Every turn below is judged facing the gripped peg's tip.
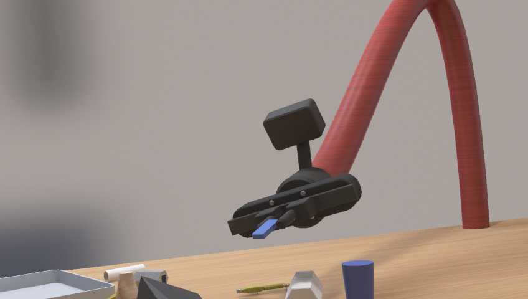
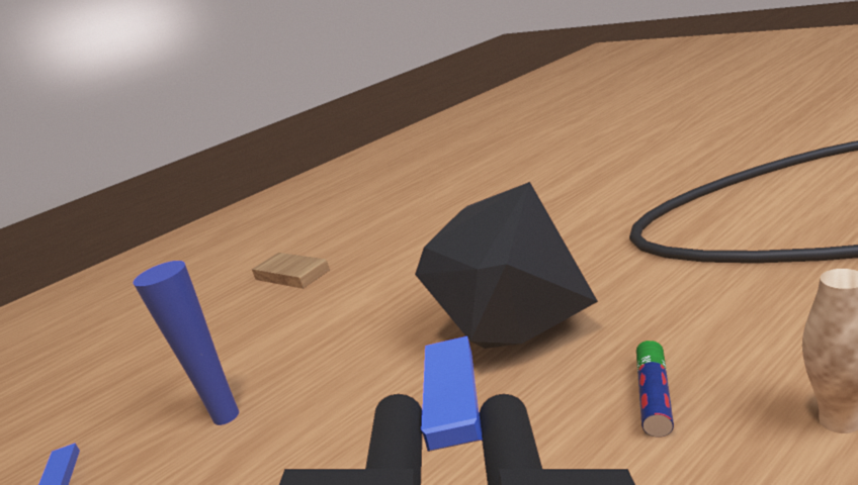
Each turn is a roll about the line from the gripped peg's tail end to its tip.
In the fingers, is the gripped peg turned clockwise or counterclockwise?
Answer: clockwise

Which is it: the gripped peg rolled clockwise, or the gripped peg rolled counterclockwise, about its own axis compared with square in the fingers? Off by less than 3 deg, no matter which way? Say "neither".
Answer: clockwise
